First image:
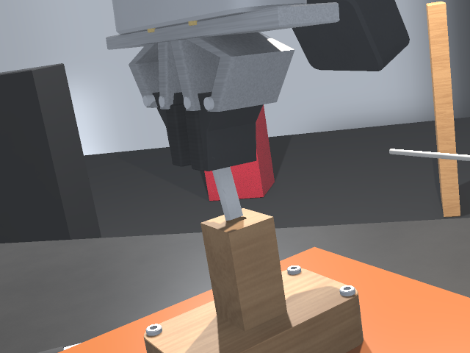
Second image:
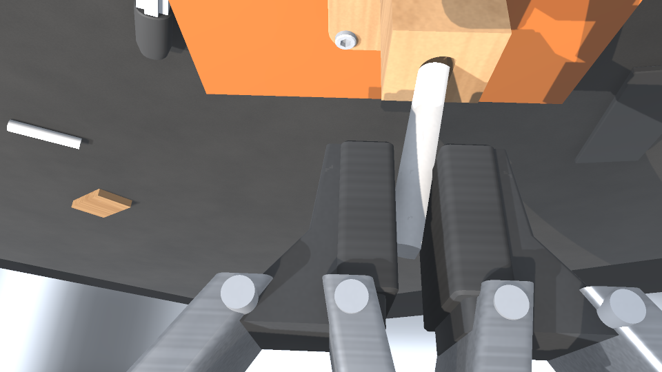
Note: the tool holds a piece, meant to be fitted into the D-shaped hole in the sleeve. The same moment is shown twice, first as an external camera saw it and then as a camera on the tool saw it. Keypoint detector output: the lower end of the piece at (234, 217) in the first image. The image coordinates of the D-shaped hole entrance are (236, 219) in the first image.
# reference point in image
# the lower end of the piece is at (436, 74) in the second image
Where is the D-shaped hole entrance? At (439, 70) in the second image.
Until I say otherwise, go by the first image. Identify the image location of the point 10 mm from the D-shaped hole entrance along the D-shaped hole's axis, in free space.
(232, 196)
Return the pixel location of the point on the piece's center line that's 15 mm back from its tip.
(224, 182)
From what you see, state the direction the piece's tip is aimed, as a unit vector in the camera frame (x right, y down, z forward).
[0.26, 0.96, 0.08]
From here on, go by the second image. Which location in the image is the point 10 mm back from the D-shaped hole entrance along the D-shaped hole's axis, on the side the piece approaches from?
(442, 111)
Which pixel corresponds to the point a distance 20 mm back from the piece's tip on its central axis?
(421, 159)
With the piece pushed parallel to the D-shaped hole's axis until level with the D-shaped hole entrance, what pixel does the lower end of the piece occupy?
(435, 71)
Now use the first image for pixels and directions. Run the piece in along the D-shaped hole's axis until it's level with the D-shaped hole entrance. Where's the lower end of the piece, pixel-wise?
(234, 219)
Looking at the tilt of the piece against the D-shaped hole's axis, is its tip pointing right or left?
Right
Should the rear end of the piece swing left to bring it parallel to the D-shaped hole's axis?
No
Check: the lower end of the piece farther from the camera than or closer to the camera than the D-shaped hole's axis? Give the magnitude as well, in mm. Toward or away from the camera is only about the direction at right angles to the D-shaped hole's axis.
0.4 mm farther
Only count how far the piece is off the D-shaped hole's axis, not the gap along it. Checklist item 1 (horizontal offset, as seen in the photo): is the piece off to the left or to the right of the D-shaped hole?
Left
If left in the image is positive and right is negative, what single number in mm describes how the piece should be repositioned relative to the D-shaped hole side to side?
-0.7 mm
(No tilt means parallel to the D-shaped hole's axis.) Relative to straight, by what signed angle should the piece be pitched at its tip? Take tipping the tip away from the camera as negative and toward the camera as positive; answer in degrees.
-9°
